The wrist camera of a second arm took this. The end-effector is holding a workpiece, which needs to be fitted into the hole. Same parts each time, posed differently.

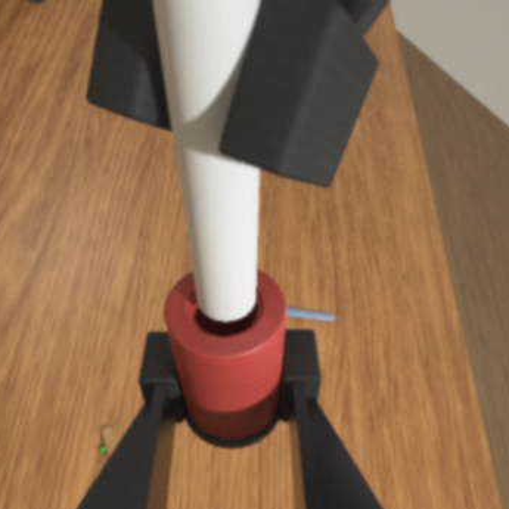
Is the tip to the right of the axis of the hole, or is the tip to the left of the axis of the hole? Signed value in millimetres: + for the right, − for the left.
0.4

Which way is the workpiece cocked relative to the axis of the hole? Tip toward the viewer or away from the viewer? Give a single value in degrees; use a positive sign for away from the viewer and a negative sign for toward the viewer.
3.2

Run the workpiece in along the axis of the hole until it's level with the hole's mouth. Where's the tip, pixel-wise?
(226, 298)

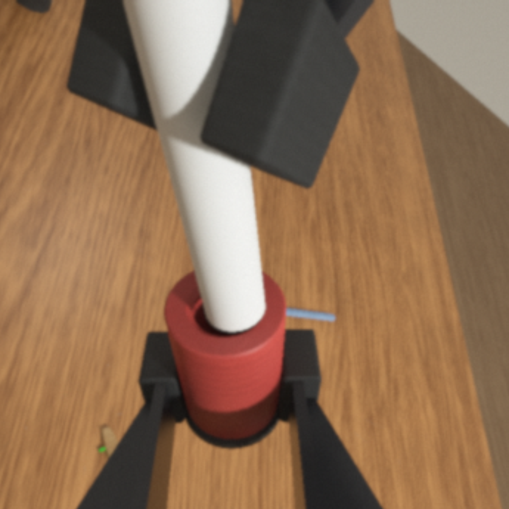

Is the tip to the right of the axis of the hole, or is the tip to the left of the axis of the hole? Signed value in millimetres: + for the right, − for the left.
1.9

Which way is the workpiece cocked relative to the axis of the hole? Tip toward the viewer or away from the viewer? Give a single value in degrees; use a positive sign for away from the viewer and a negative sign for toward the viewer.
-3.0

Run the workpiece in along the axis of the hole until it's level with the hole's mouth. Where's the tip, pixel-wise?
(235, 310)

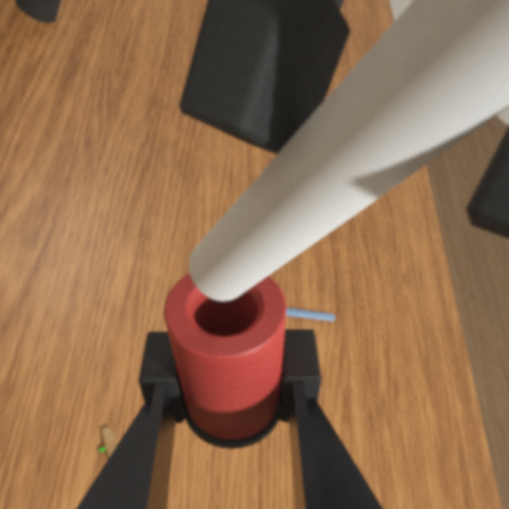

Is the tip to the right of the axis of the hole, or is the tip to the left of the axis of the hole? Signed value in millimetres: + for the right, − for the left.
-0.4

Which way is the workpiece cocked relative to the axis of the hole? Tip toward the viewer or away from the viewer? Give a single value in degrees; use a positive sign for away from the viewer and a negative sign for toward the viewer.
23.8

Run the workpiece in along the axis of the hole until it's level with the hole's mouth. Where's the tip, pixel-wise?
(222, 306)

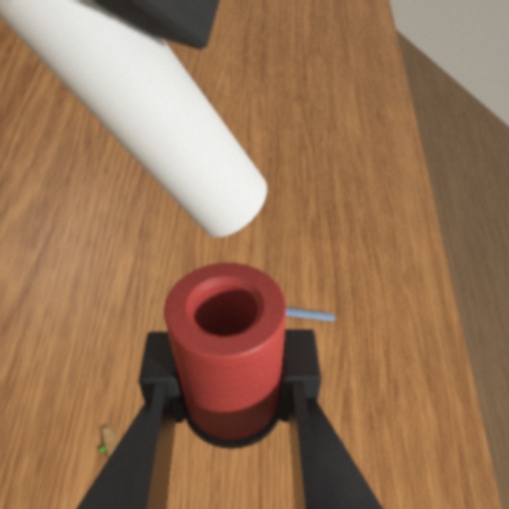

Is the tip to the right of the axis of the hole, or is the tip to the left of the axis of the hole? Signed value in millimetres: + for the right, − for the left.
2.4

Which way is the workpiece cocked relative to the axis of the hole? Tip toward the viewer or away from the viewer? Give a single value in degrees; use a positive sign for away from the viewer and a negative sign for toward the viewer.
0.4

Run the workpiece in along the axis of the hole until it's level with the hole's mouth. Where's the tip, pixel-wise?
(237, 312)

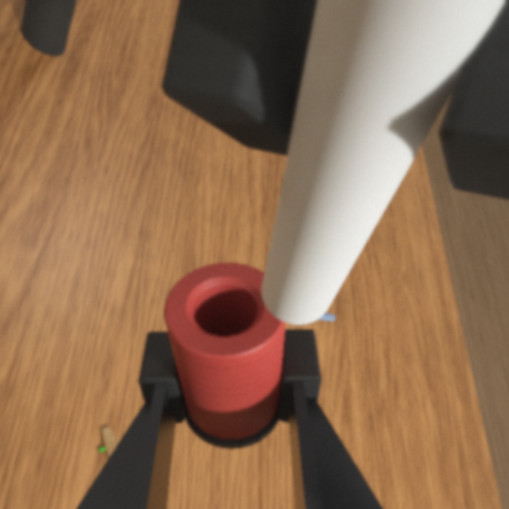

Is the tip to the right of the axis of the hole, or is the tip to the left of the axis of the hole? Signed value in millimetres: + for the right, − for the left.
12.4

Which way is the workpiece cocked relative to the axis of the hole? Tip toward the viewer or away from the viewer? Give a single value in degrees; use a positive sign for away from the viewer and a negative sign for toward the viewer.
16.6

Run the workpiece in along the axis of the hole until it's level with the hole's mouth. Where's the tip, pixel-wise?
(291, 337)

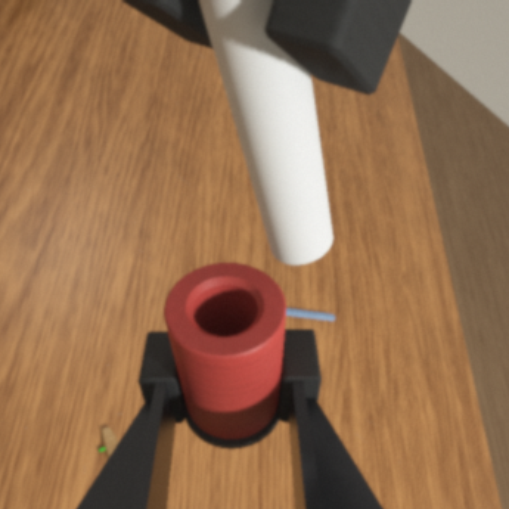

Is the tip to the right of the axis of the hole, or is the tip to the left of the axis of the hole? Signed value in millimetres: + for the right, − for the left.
13.8

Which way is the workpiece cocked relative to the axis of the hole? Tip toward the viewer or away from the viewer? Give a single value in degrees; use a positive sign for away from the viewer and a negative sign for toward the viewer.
-0.2

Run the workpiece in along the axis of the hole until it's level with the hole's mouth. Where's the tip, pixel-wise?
(296, 279)

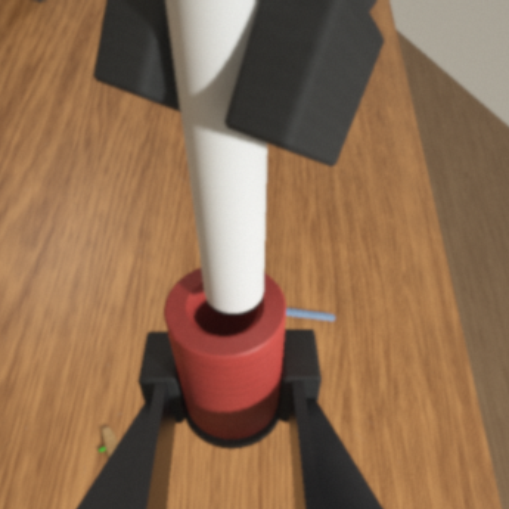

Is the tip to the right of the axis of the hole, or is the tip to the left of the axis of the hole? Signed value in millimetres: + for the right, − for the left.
1.9

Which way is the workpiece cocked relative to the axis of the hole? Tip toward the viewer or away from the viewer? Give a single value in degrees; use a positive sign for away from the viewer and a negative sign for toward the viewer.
0.0

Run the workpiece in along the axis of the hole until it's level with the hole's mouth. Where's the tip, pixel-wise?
(234, 295)

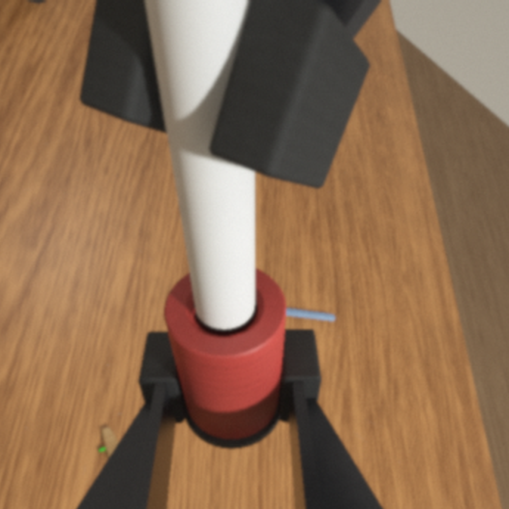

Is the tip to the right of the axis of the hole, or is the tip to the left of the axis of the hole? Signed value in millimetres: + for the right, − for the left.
0.0

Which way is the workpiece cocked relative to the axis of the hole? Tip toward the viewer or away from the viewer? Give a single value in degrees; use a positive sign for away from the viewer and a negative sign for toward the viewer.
0.0

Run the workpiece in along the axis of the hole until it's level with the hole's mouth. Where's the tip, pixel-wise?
(224, 305)
